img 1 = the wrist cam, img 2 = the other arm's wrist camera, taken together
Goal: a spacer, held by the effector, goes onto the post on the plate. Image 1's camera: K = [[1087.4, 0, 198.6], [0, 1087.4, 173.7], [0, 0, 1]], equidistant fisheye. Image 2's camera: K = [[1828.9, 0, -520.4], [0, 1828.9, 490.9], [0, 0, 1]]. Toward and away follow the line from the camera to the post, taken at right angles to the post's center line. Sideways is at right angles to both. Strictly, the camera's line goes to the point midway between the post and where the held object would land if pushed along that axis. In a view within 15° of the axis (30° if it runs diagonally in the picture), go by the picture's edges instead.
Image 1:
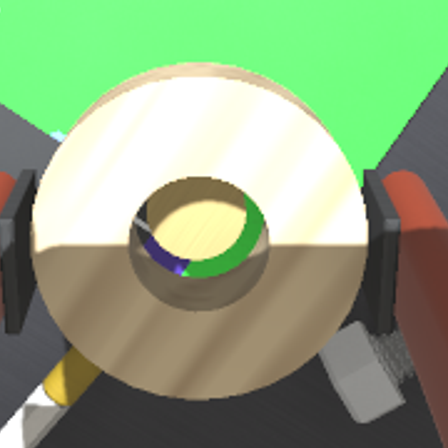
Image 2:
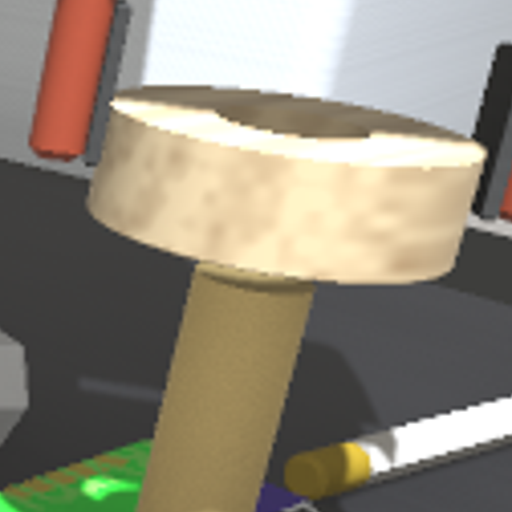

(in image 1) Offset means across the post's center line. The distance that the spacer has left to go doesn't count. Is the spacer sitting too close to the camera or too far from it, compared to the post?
Too close
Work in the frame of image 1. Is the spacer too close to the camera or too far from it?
Too close
